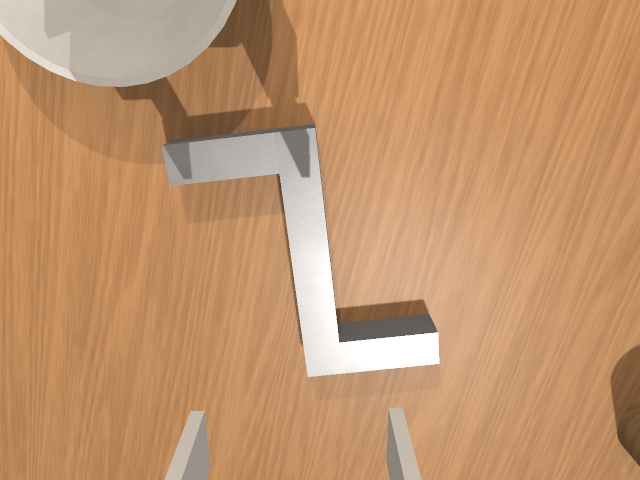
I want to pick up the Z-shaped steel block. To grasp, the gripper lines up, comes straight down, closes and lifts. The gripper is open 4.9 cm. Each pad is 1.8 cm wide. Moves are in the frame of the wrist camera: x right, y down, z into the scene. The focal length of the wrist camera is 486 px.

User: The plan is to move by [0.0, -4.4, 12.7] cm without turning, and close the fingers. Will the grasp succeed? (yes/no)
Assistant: yes

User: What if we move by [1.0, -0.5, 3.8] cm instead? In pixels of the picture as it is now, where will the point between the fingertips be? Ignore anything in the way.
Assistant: [330, 376]

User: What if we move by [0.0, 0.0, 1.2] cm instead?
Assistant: [299, 418]

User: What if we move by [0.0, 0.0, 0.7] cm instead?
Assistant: [298, 425]

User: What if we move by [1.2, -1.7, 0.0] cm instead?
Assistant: [341, 374]

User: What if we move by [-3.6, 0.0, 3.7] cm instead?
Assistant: [198, 392]

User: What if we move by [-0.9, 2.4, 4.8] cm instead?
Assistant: [278, 447]
